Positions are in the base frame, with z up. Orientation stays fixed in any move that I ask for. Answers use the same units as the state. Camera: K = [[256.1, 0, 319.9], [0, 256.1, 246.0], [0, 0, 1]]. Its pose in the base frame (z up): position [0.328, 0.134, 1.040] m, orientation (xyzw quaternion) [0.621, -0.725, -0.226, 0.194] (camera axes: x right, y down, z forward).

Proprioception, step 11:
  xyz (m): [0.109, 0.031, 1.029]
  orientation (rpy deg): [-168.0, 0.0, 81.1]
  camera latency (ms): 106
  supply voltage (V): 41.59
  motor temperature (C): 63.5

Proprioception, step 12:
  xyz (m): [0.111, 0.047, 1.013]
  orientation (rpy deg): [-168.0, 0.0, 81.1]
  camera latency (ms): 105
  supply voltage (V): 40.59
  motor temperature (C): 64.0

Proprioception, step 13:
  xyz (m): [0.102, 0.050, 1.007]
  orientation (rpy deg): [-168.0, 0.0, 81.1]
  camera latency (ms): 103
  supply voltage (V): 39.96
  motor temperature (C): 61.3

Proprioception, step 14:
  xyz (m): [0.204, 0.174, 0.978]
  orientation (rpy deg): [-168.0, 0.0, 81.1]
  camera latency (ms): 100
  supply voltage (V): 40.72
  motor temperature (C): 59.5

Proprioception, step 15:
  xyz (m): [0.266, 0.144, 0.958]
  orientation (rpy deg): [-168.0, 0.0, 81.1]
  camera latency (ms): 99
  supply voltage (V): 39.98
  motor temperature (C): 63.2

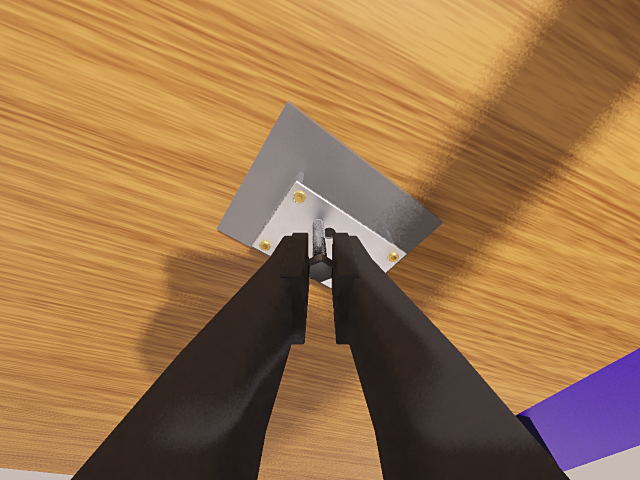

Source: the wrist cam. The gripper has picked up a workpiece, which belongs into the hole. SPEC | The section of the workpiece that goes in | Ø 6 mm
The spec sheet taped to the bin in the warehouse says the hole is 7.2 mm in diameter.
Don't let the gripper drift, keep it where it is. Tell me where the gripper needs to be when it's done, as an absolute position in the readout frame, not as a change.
[0.266, 0.144, 0.958]
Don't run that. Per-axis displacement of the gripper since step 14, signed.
[0.062, -0.030, -0.020]
